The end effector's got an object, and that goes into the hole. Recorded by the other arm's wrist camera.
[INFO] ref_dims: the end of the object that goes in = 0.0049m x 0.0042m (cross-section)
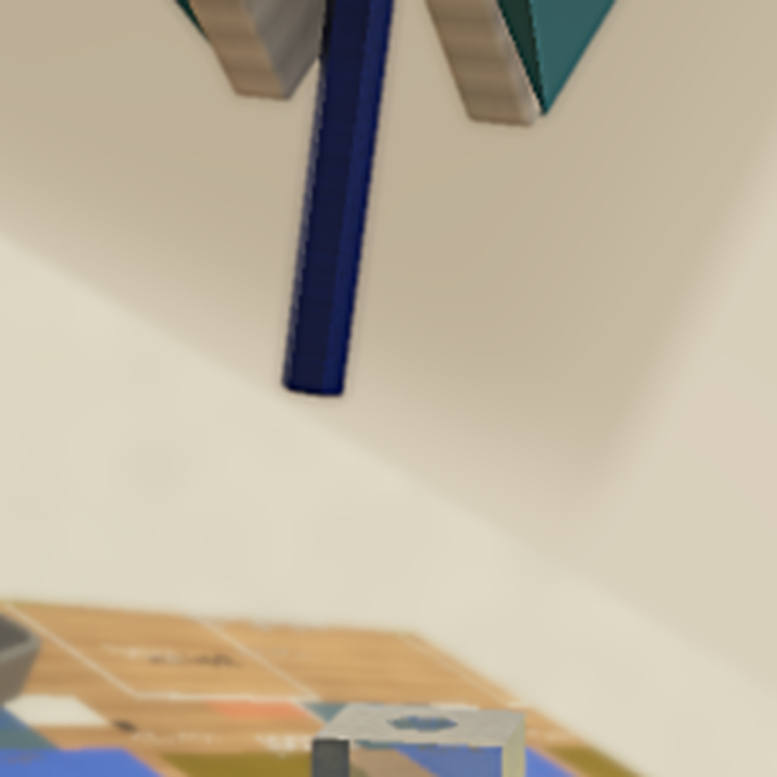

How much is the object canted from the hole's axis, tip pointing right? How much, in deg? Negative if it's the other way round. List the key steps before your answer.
Tip at (311, 394)
20 mm back along its center line: (347, 104)
If it were straight, that would be at (311, 102)
The difference has a component of 36.7 px right
At about 14.35 px/mm, that's 36.7 / 14.35 = 2.6 mm
Its rear end leans asin(2.6 / 20) = 7° that way, so its tip points left
=> -7
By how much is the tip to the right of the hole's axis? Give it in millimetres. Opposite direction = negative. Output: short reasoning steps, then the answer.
Tip at (311, 394), hole at (422, 723)
Gap along the axis ≈ 24.4 mm
Pushed straight in, it lands at (311, 724)
Its miss has a component of 110.7 px left
Scale that way ≈ 13.24 px/mm
Offset = 110.7 / 13.24 = 8.4 mm
=> -8.4
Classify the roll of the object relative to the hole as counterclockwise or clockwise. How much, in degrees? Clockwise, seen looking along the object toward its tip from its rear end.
clockwise, 2°
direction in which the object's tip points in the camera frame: [-0.14, 0.95, 0.27]
